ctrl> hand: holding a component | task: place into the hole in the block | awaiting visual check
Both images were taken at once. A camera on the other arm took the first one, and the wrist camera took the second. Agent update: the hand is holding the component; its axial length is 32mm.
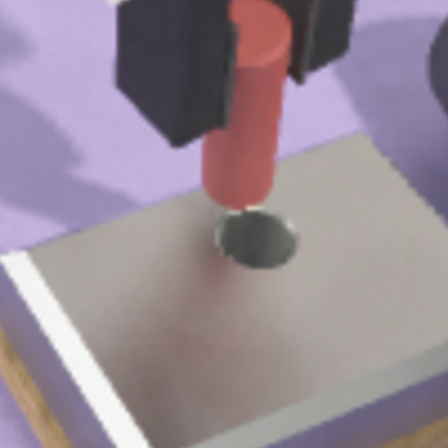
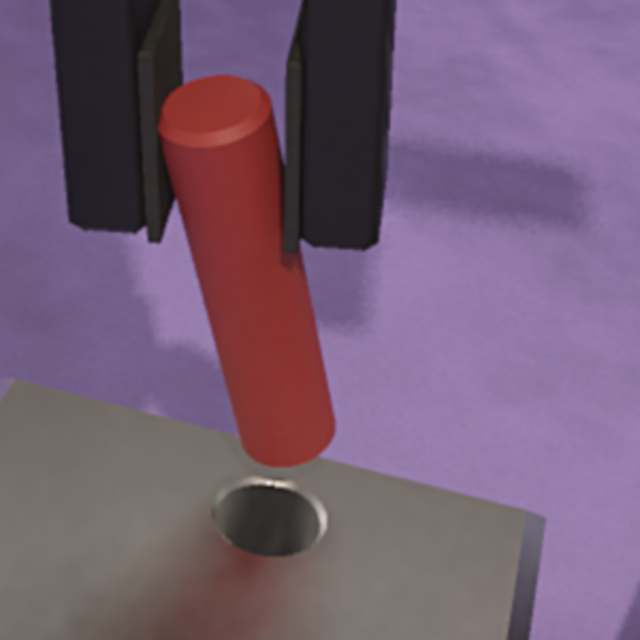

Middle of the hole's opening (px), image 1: (256, 236)
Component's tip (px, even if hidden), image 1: (237, 180)
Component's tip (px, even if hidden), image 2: (289, 435)
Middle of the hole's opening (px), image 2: (269, 515)
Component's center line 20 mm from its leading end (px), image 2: (244, 243)
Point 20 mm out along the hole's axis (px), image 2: (307, 305)
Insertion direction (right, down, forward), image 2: [-0.19, 0.82, 0.54]
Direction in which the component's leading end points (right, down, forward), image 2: [0.10, 0.73, 0.67]
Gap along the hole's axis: 4.2 mm
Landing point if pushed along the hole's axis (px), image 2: (281, 476)
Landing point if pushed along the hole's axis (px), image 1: (231, 206)

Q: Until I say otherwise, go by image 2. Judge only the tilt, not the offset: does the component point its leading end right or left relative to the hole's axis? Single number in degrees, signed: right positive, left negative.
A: 16

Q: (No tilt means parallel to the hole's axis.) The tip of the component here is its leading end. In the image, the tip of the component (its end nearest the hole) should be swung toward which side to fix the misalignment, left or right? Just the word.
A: left

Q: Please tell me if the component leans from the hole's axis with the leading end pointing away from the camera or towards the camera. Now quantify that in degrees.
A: 10° away

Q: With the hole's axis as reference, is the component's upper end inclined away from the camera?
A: No

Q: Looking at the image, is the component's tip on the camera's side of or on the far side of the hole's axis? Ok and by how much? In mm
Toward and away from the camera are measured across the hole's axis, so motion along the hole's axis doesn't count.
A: 4.7 mm to the far side

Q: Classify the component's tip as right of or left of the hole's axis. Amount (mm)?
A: 0.4 mm right

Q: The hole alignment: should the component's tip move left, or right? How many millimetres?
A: 0.4 mm left

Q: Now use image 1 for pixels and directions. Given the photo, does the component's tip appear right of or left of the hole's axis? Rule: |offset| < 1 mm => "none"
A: Left

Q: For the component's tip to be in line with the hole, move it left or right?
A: Right

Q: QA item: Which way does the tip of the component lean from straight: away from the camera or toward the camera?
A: The tip leans 18° away from the camera.

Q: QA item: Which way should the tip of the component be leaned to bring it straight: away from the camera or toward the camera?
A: The tip should be leaned 18° toward the camera.
